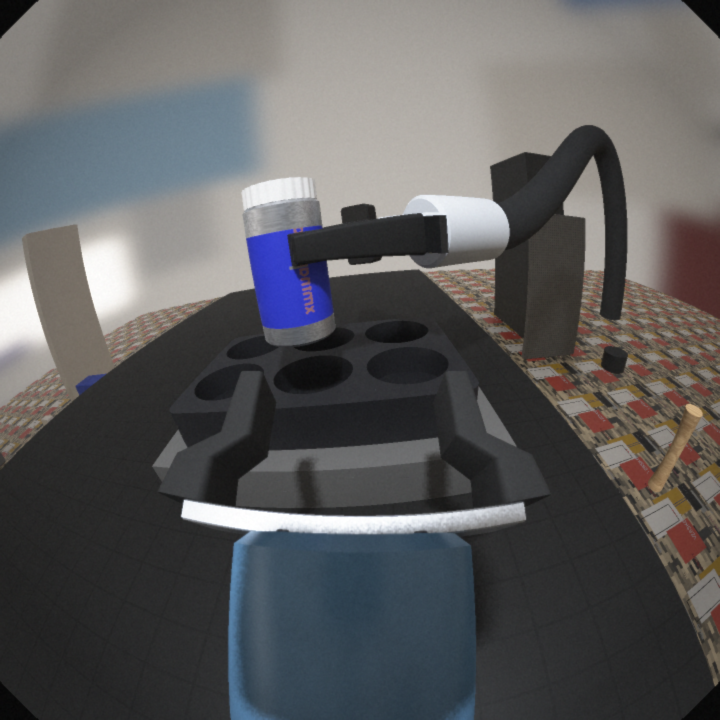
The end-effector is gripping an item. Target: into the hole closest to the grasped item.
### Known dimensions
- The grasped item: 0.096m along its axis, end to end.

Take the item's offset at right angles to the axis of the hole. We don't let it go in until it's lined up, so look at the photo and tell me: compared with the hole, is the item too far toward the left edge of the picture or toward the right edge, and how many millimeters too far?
Toward the left edge, 3.0 mm

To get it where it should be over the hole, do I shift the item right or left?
right
